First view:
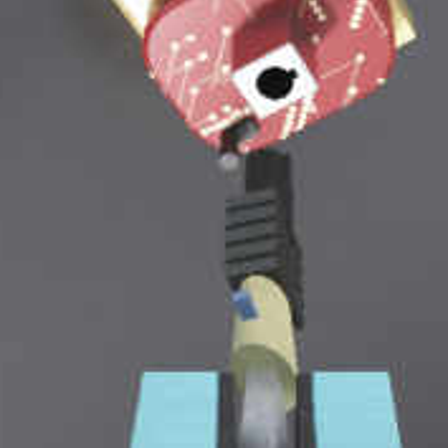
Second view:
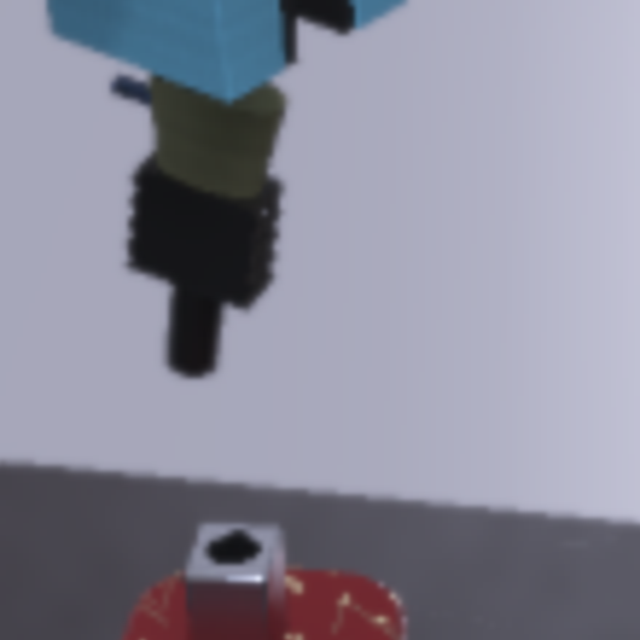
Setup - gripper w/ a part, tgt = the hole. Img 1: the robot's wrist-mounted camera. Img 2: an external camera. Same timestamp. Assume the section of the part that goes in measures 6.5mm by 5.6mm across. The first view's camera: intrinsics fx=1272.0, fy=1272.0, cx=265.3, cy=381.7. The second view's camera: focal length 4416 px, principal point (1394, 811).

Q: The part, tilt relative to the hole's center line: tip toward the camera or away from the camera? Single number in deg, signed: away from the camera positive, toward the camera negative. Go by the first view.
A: -11

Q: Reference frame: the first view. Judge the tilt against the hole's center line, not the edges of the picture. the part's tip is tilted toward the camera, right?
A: yes

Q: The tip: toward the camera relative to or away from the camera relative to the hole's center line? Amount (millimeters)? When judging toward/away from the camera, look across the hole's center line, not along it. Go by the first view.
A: 2 mm toward

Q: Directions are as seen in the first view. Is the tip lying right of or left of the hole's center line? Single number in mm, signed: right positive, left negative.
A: -1

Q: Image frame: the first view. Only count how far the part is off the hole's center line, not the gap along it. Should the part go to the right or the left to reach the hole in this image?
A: The right

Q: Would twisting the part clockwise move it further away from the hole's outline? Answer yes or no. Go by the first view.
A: Yes
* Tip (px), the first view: (264, 161)
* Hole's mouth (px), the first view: (274, 83)
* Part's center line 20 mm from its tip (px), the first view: (265, 275)
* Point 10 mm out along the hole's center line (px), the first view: (275, 119)
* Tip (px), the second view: (191, 362)
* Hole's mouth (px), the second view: (233, 549)
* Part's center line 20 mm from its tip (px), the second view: (205, 210)
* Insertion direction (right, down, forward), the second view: [-0.08, 0.80, 0.60]
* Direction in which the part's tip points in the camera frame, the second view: [-0.25, 0.72, 0.65]
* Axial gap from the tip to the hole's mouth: 24 mm
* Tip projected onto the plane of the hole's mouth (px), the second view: (208, 549)
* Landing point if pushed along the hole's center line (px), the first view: (265, 70)

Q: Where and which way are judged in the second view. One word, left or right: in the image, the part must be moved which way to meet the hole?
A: right
